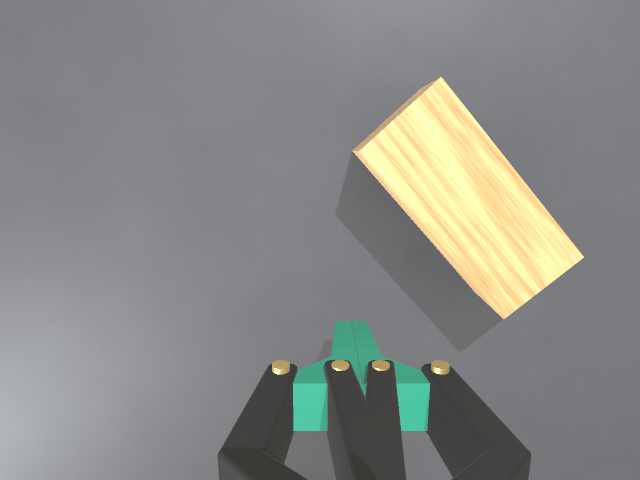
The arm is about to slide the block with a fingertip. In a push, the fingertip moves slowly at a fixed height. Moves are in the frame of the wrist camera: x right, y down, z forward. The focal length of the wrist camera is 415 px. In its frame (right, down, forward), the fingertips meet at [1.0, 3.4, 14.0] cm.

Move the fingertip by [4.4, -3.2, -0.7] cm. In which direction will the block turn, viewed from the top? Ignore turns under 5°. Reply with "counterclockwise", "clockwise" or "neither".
counterclockwise

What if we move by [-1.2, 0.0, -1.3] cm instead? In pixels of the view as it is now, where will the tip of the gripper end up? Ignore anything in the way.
[314, 350]

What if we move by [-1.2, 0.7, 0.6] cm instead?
[316, 354]

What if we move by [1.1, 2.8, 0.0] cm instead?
[383, 422]
